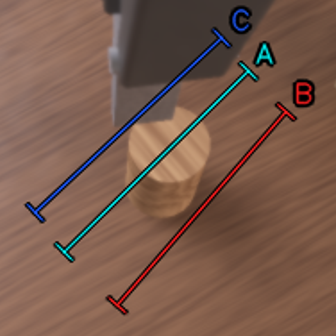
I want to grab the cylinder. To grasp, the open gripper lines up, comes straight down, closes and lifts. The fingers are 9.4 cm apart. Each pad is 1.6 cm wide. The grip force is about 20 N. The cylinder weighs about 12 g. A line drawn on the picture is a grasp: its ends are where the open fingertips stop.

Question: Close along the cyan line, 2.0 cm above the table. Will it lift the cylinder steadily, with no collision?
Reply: Yes.
